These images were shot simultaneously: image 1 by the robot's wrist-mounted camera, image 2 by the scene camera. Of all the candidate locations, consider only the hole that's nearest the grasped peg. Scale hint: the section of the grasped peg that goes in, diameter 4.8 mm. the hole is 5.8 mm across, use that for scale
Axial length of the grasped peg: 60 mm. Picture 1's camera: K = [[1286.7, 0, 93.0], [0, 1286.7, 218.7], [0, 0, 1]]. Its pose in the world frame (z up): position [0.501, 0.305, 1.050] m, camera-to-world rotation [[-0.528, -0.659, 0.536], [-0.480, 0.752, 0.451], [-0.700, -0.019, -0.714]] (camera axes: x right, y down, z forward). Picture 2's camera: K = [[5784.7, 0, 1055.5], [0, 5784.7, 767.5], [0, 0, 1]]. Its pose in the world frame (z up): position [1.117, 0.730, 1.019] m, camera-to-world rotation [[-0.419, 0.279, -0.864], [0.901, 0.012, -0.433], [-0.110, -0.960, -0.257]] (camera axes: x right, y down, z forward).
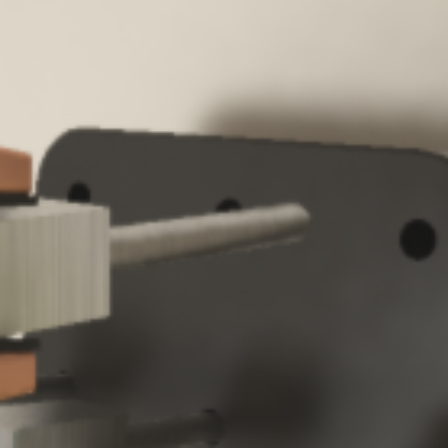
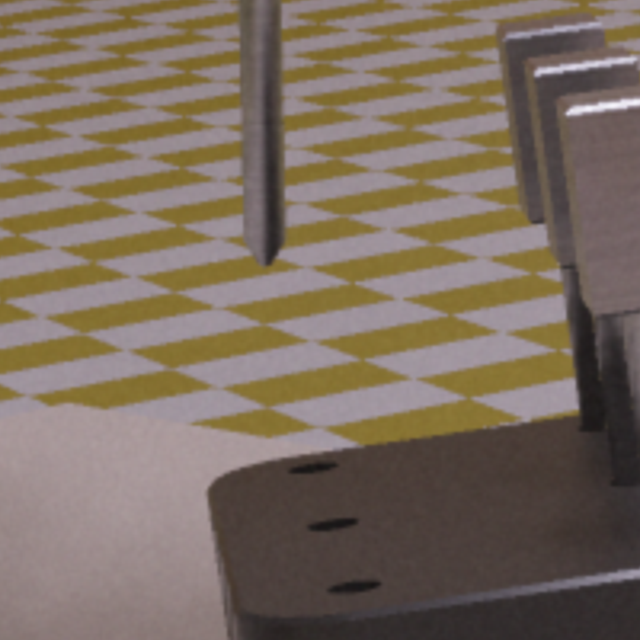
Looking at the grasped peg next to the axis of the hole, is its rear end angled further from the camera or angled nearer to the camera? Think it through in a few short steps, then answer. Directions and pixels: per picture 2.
If it were straight, the grasped peg would be seen about 81° from end-on
It's seen about 78° from end-on
Its rear end leans 81 - 78 = 3° nearer to the camera, so its tip points further from the camera
So: nearer
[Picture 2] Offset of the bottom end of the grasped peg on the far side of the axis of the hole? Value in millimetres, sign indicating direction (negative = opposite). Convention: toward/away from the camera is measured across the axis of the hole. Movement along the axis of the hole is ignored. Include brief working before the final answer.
Picture 2: tip at (265, 265), hole at (313, 468)
Picture 1: tip at (308, 220), hole at (417, 239)
Let g be the gap along the axis, d the offset away from picture 2's camera, and s the offset to the right in picture 2
s ≈ -2.0 mm
In picture 2 it looks 23.4 mm out along the axis: 0.98 g + 0.19 d = 23.4
In picture 1 it looks 13.4 mm out along the axis: 0.5 g - 0.86 d + 0.11 s = 13.4
Solving: g = 24.2 mm, d = -1.8 mm
So: -1.8
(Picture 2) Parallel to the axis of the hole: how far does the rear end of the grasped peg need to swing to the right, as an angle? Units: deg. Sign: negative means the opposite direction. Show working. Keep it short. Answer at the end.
Tip at (265, 265)
20 mm back along its center line: (261, 90)
If it were straight, that would be at (239, 90)
The difference has a component of 22.0 px to the right
At about 8.98 px/mm, that's 22.0 / 8.98 = 2.4 mm
Its rear end leans asin(2.4 / 20) = 7° that way, so its tip points to the left
So: -7
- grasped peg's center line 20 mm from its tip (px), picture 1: (197, 236)
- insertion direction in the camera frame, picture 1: [0.70, 0.02, 0.71]
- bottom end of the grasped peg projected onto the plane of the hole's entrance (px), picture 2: (296, 473)
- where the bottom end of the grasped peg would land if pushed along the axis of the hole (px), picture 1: (409, 223)
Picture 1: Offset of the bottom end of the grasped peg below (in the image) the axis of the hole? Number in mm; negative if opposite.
-2.2
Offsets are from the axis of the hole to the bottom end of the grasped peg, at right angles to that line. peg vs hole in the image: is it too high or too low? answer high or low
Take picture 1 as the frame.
high
